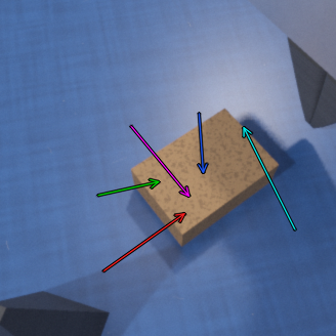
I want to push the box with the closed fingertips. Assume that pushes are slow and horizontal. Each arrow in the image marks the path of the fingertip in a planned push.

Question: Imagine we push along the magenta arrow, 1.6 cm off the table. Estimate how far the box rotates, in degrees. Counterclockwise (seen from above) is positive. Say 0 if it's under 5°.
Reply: 39
